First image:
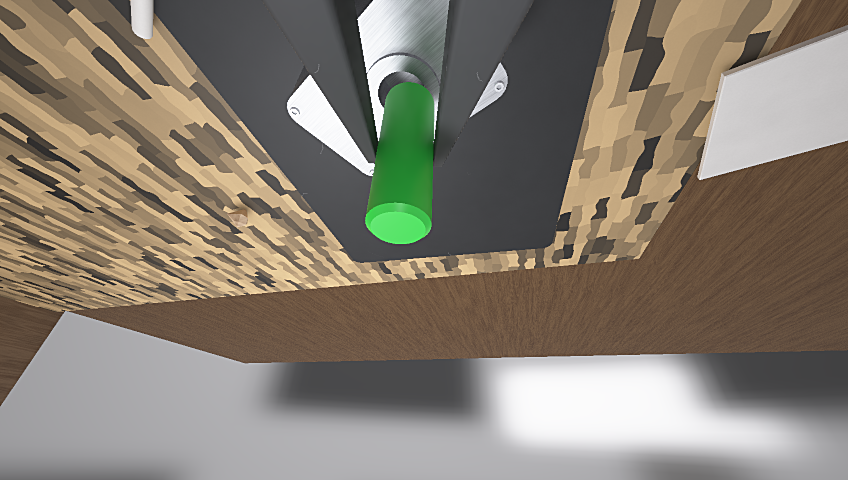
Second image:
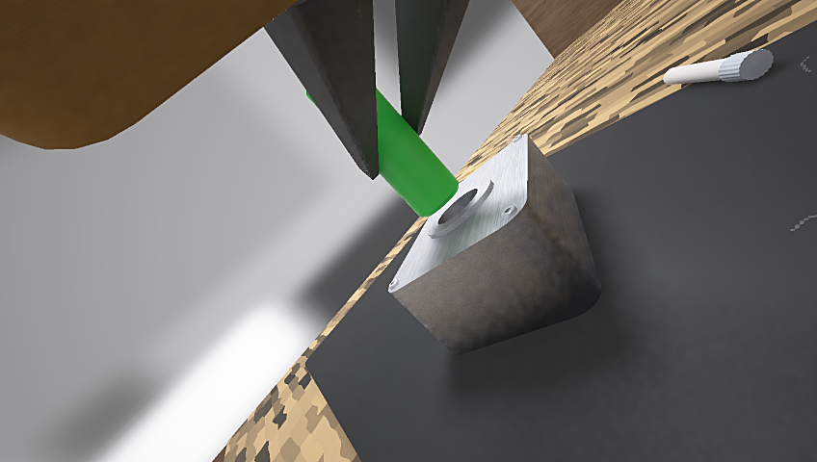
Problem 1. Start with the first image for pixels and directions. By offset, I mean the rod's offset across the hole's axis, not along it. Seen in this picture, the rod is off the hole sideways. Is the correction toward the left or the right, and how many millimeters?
Toward the left, 4.1 mm
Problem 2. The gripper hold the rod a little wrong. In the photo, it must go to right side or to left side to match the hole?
Left side
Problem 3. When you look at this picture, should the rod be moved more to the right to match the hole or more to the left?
left
